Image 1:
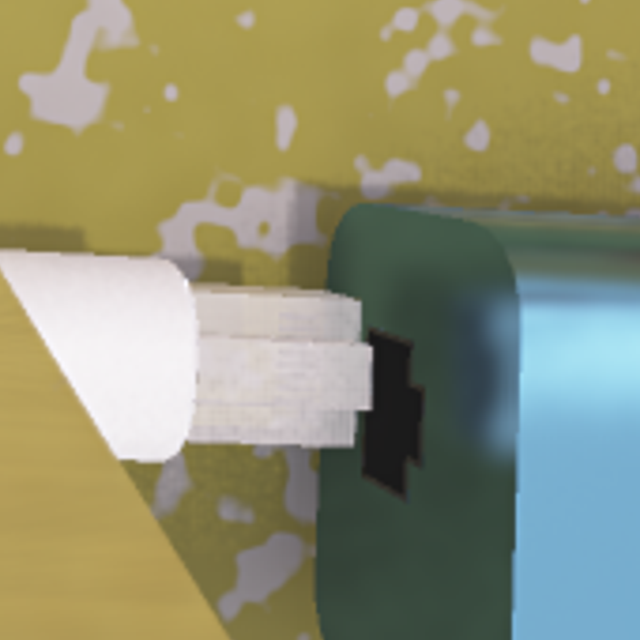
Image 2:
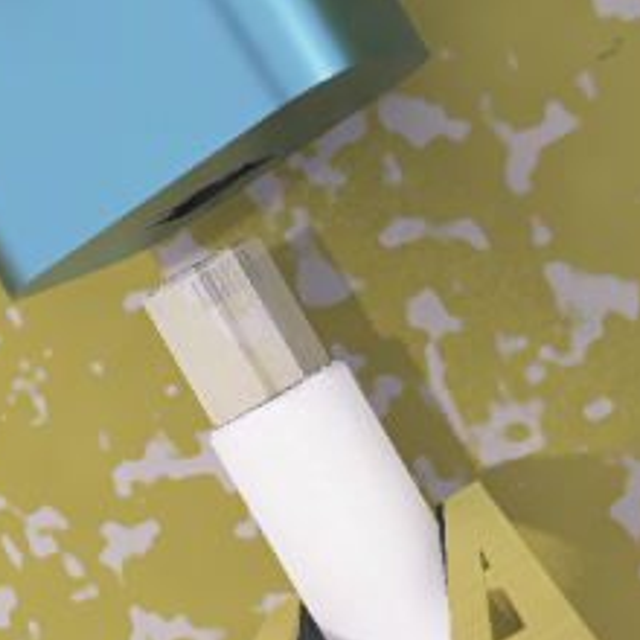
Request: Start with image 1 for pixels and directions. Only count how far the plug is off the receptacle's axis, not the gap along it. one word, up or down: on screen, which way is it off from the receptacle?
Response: up

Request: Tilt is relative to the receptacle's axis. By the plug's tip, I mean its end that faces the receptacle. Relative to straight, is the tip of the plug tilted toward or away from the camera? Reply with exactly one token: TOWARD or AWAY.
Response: AWAY

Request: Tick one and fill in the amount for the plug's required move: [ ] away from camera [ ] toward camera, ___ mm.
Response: Away from camera, 4.0 mm

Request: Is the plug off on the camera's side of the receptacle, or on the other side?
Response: the camera's side
